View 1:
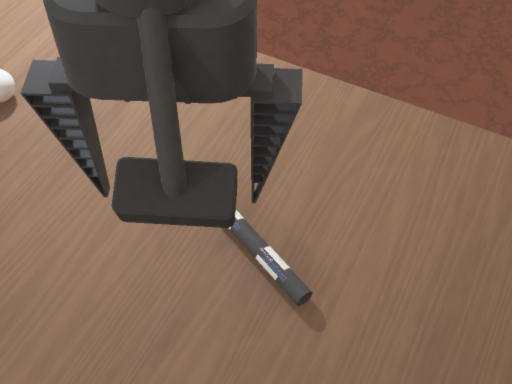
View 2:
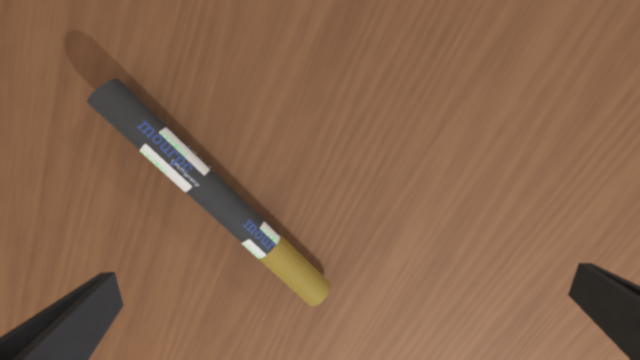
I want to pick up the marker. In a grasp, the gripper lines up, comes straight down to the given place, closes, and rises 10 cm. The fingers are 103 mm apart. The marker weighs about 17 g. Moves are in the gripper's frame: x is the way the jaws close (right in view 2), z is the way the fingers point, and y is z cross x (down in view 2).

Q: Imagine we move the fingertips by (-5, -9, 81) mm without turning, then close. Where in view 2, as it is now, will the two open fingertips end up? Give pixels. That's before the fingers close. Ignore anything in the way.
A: (201, 149) and (431, 148)

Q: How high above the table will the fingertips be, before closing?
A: 11 mm

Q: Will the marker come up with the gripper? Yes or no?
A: No
